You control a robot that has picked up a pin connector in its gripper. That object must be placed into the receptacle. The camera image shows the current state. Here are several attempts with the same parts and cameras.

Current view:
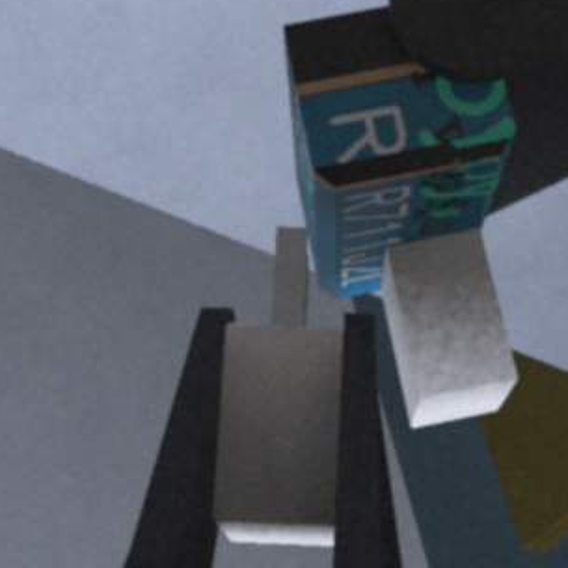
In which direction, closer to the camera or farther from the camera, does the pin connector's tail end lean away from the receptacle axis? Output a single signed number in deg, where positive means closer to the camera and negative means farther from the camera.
2
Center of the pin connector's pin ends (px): (293, 245)

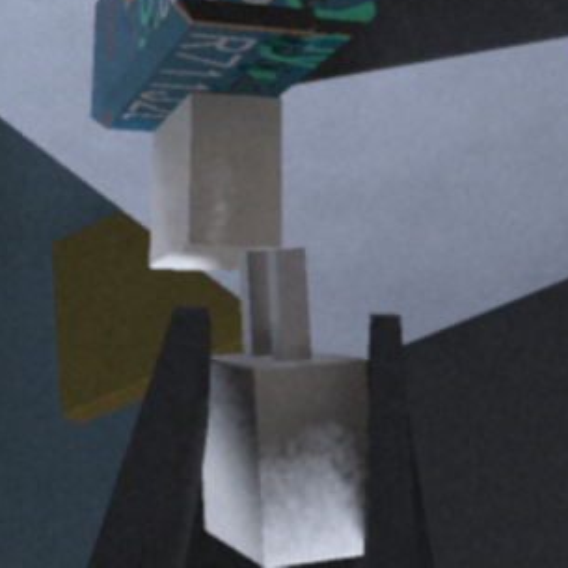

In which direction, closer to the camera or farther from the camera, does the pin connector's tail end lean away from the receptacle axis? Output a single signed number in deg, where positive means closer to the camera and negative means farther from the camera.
-8

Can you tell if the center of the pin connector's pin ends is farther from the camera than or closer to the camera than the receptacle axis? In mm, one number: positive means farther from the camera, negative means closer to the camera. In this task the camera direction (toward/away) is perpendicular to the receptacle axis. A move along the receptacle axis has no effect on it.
-2
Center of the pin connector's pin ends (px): (270, 250)

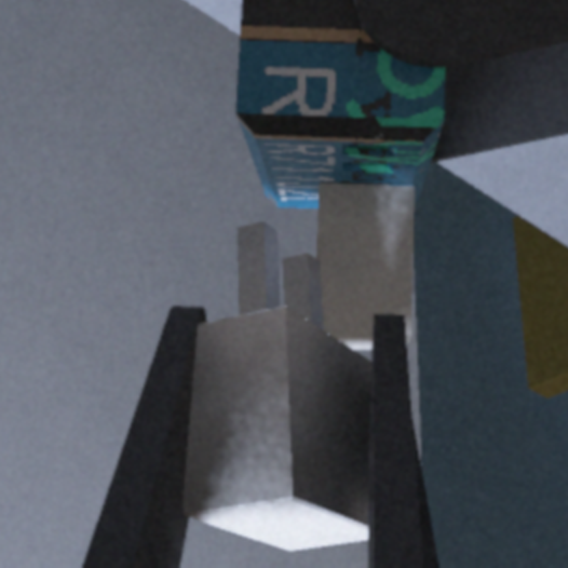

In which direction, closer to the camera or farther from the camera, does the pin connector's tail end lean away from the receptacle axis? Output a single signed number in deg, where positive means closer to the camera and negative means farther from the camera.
15

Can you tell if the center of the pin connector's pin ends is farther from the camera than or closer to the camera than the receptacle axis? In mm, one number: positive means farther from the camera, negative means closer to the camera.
2
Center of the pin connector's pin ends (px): (280, 245)

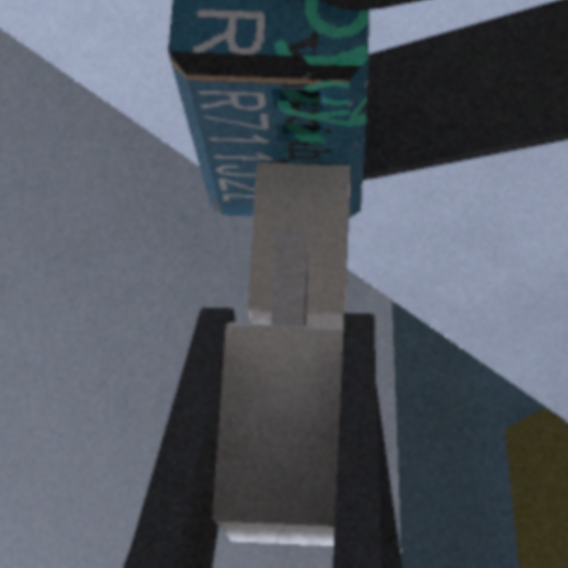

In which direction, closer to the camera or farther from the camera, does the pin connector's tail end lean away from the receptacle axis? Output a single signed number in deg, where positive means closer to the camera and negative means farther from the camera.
0

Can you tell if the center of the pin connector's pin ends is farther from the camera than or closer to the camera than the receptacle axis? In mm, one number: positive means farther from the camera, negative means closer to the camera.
0
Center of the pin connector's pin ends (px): (293, 245)

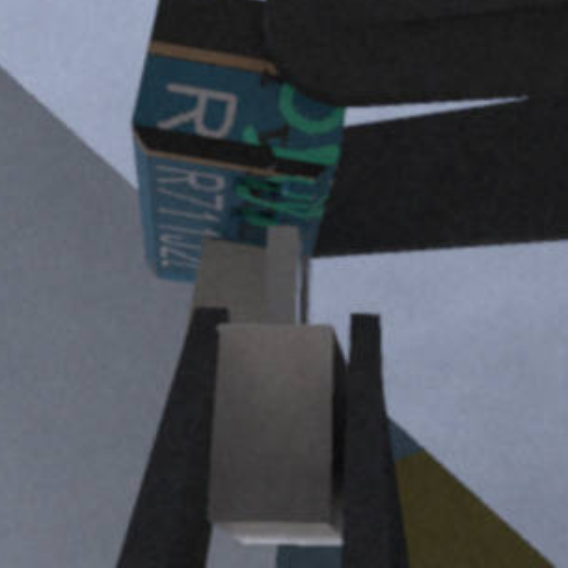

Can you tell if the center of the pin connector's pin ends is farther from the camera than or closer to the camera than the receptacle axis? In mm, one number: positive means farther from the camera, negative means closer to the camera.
2
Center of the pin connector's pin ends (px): (290, 245)

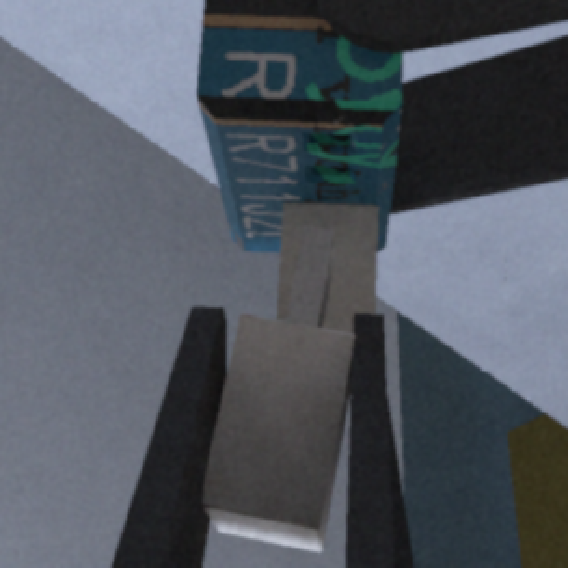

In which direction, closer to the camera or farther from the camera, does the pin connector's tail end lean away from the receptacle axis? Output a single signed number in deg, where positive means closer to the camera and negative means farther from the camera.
1

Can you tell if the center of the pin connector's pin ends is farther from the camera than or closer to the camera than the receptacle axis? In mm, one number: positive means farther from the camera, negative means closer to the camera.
2
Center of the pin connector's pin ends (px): (320, 247)

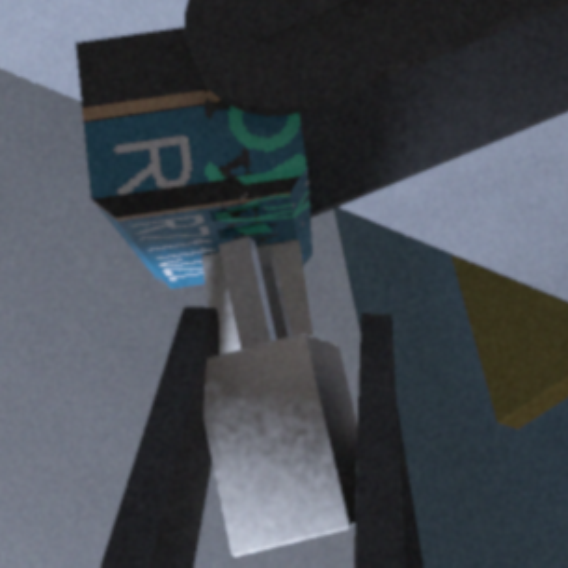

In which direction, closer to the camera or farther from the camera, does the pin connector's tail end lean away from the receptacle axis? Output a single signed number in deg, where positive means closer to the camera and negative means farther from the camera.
0

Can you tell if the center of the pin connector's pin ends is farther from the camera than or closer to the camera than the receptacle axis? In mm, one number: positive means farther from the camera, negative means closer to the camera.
4
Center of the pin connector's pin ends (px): (247, 248)

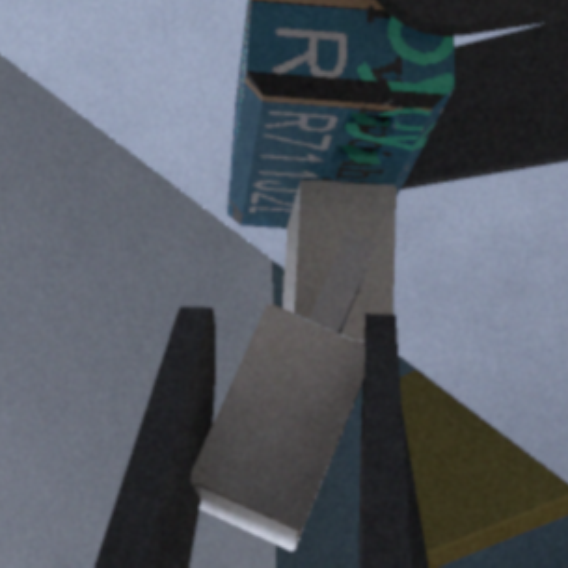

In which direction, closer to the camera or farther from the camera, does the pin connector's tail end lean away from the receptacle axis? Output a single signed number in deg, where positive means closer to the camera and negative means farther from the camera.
3

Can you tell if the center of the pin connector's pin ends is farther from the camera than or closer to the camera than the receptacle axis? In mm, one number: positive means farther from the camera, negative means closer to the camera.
4
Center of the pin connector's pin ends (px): (357, 253)
